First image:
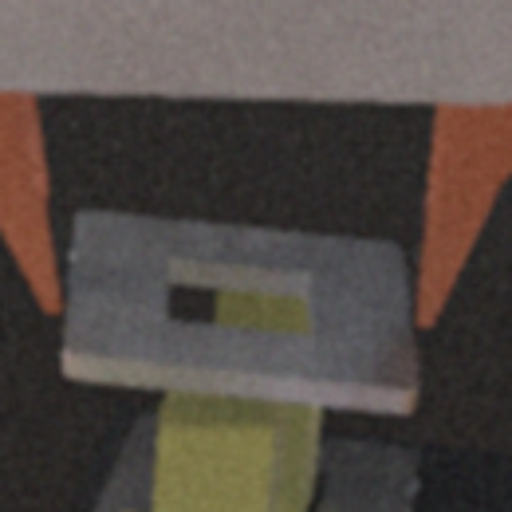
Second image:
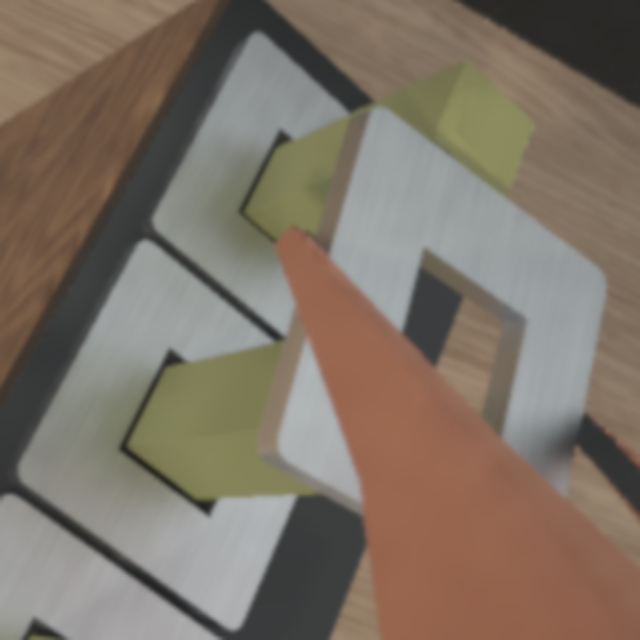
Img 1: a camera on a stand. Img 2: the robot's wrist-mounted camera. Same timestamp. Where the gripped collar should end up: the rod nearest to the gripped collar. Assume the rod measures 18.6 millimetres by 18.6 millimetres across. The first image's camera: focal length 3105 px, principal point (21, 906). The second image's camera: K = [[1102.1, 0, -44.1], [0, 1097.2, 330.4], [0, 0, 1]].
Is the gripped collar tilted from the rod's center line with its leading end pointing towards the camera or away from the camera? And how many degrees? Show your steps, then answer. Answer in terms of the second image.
If it were straight, the gripped collar would be seen about 49° from end-on
It's seen about 51° from end-on
Its tail end leans 51 - 49 = 2° away from the camera, so its leading end points towards the camera
=> Towards, 2°
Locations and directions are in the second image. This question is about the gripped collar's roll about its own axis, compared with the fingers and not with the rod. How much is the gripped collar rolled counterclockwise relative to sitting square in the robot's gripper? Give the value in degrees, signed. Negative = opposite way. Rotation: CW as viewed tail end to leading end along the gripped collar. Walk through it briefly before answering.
Across its leading end, its midline runs from (392, 533) to (473, 199)
Square in the fingers, that would run from (384, 528) to (480, 204)
So it's rolled about 3° counterclockwise
=> 3
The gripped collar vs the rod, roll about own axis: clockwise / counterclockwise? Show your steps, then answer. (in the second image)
Across its leading end, its midline runs from (392, 533) to (473, 199)
Matched to the rod, that would run from (370, 517) to (493, 215)
So it's rolled about 10° counterclockwise
=> Counterclockwise
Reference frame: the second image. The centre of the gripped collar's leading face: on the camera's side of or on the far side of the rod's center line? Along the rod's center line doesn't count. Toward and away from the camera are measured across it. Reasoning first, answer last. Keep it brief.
The second image: leading end at (435, 357), rod at (382, 405)
The first image: leading end at (236, 320), rod at (227, 381)
Let g be the gap along the axis, d the offset away from the second image's camera, and s the offset downward in the second image
s ≈ -5.9 mm
In the second image it looks 8.5 mm out along the axis: 0.72 g + 0.69 d + 0.02 s = 8.5
In the first image it looks 0.7 mm across the axis (right is positive): 0.83 d + 0.56 s = 0.7
Solving: g = 7.3 mm, d = 4.8 mm
=> Far side
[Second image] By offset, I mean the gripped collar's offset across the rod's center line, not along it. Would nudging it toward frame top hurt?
Yes
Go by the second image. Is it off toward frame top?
Yes
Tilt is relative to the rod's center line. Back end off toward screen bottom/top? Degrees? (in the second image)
Toward screen bottom, 3°
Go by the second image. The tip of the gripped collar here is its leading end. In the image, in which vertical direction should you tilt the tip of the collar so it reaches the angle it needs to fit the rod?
Down
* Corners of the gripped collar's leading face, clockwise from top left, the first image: (73, 233), (396, 267), (415, 416), (61, 379)
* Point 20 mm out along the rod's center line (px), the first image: (237, 265)
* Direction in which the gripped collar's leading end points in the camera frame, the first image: [-0.09, 0.80, 0.59]
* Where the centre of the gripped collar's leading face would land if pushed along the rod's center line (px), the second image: (397, 364)
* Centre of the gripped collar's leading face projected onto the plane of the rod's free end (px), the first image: (233, 362)
